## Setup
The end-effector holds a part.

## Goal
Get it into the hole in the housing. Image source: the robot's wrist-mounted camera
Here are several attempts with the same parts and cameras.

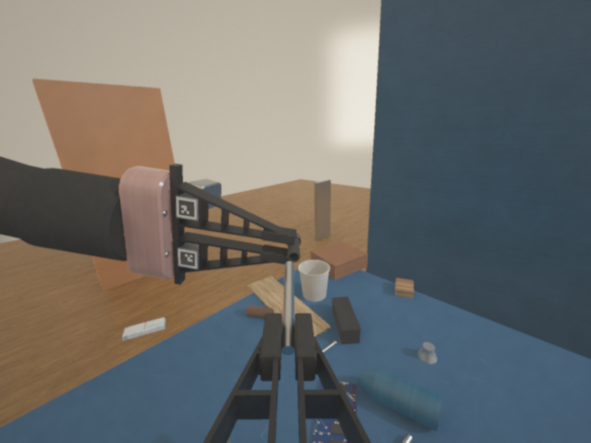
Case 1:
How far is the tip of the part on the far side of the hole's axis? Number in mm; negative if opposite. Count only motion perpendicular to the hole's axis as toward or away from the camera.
-2.0

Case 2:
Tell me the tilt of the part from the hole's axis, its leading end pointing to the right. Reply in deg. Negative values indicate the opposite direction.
1

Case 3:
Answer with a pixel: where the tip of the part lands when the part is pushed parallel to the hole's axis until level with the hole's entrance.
(289, 254)

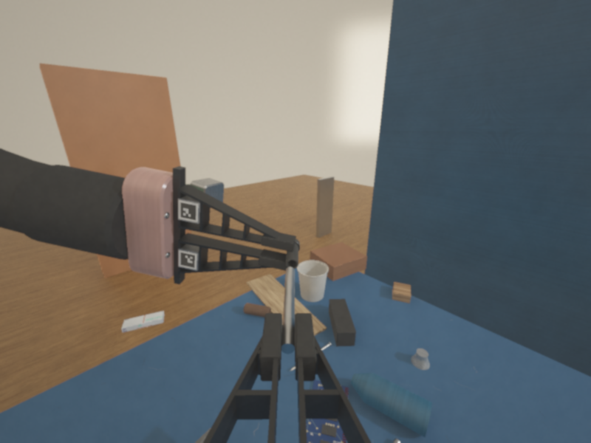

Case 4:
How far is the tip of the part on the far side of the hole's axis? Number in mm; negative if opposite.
-3.6

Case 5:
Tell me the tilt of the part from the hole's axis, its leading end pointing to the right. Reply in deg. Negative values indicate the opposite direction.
0

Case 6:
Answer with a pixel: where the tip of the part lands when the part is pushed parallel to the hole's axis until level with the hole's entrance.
(290, 259)
